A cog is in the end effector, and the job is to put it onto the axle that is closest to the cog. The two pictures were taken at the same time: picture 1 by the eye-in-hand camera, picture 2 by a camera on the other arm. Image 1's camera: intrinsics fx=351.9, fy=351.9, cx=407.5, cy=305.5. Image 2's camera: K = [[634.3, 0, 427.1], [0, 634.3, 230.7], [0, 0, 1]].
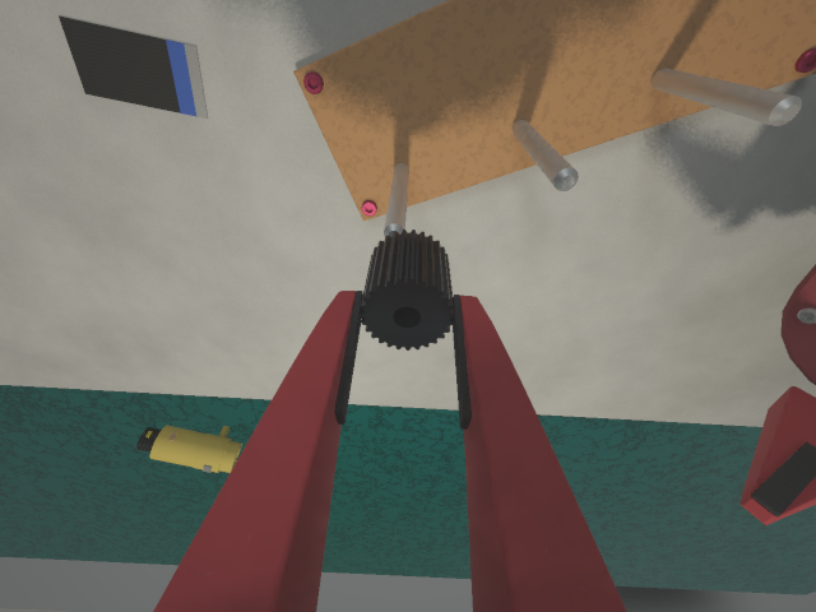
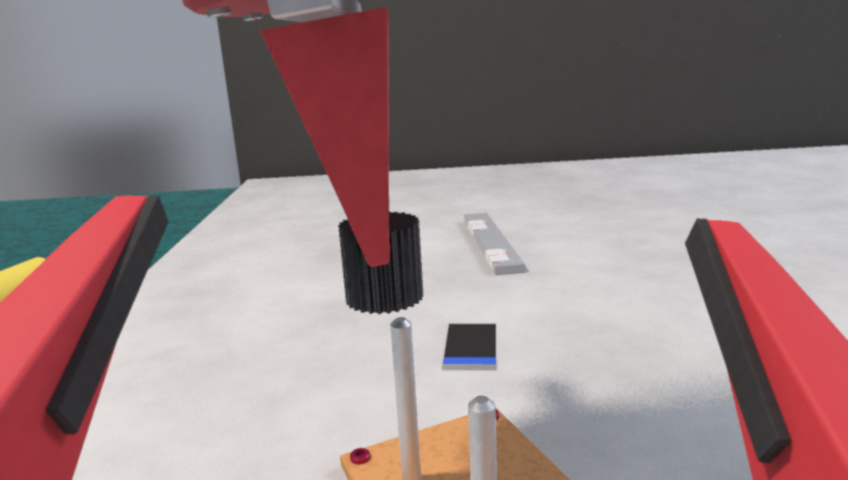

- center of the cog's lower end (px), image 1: (409, 264)
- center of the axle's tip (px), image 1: (394, 235)
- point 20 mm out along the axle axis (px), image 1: (389, 275)
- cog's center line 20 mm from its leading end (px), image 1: (407, 312)
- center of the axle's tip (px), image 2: (400, 319)
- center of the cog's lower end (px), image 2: (384, 298)
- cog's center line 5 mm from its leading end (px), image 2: (383, 280)
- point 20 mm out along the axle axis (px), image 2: (395, 253)
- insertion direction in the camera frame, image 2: [0.05, 0.95, 0.30]
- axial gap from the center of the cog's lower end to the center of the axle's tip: 9.0 mm
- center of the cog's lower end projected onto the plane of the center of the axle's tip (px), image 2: (387, 327)
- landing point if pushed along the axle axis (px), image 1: (410, 248)

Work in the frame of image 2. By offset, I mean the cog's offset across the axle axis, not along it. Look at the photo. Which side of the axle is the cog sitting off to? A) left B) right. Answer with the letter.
A

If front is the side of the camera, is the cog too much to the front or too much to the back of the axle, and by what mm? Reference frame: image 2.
Too much to the front, 4.7 mm.

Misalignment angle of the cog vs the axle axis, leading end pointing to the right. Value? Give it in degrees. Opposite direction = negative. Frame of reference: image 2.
0
